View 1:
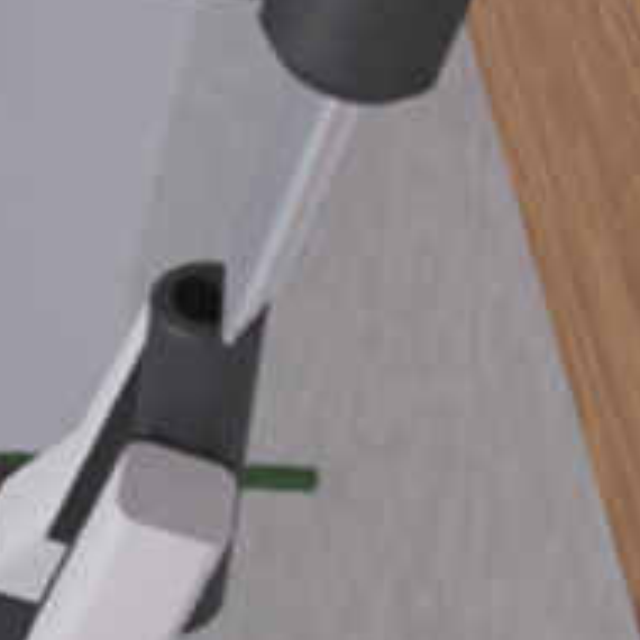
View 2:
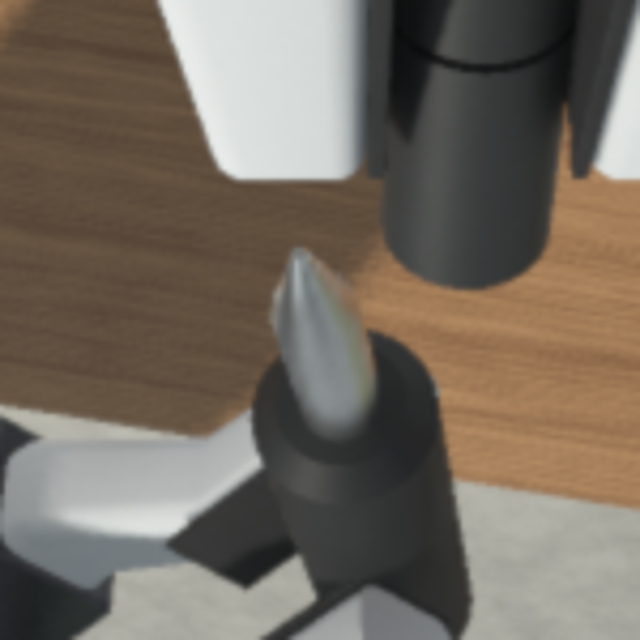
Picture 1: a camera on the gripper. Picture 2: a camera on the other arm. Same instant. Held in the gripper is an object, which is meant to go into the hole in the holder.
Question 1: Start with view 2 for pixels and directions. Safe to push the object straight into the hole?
No. Swing the object's rear end 6 degrees left and 13 degrees toward the camera, pivoting on its tip. Shift the object 9.3 mm right and 1.4 mm toward the camera. Then slide it straight in.
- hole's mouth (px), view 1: [209, 297]
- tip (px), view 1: [227, 339]
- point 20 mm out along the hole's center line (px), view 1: [237, 85]
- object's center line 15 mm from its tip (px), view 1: [297, 168]
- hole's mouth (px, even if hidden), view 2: [465, 227]
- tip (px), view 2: [298, 253]
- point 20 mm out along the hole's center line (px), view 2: [450, 429]
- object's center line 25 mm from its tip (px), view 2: [344, 413]
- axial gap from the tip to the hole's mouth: 4.4 mm
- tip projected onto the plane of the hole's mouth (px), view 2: [297, 203]
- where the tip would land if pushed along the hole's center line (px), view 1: [220, 385]

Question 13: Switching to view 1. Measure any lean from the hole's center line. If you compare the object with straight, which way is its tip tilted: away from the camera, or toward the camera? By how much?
Toward the camera, 6 degrees
